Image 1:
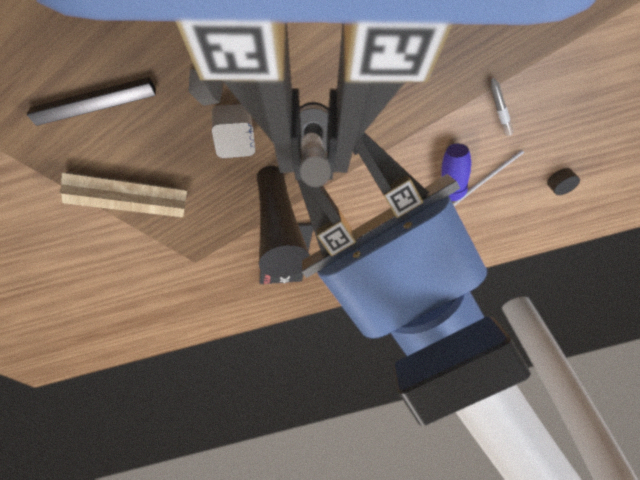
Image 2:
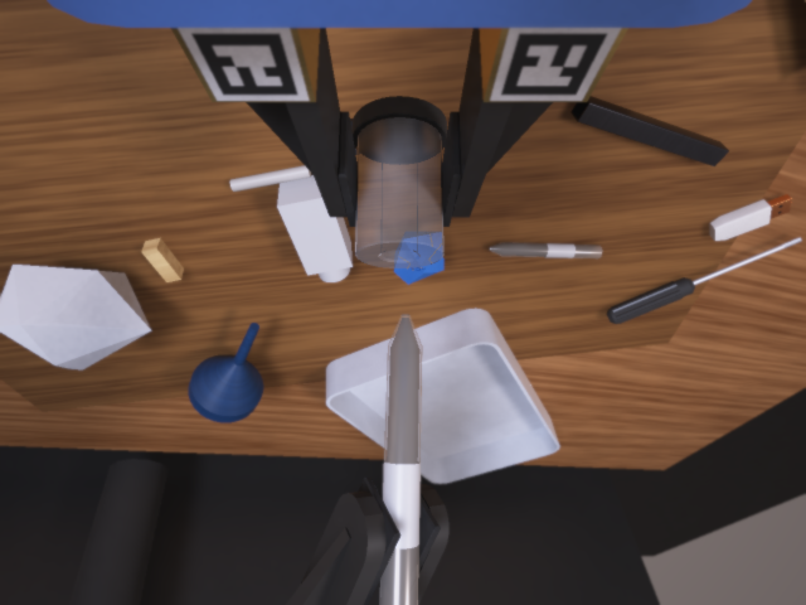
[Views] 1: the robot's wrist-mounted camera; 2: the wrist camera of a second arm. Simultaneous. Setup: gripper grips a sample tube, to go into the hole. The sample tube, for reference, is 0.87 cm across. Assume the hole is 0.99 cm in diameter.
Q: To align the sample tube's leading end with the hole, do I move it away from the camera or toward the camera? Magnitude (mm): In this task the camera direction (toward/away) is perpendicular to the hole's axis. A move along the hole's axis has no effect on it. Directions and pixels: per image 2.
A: Away, 1 mm
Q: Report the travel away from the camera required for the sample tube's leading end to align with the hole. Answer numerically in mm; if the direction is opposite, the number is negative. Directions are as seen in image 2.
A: 1
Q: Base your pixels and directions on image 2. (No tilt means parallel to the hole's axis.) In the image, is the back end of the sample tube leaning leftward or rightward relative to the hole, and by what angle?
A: Leftward, 2°
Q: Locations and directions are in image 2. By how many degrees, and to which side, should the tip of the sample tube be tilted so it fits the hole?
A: 2° to the left
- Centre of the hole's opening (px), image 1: (313,133)
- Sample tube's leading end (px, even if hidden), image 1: (311,140)
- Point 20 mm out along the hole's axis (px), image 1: (313,138)
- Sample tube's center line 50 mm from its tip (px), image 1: (313,159)
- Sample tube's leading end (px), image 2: (405,315)
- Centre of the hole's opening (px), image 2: (399,256)
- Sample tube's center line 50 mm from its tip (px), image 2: (400,524)
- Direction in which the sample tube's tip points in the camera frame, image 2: [0.03, -0.98, 0.20]
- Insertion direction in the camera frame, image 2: [0.00, -0.98, 0.20]
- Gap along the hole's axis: 16 mm
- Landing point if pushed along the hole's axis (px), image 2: (405,255)
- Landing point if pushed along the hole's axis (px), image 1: (311,136)
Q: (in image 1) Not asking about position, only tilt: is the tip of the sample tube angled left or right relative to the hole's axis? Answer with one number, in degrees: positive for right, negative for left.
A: -1
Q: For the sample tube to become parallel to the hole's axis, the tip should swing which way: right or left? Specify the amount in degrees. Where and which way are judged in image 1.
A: Right, 1°
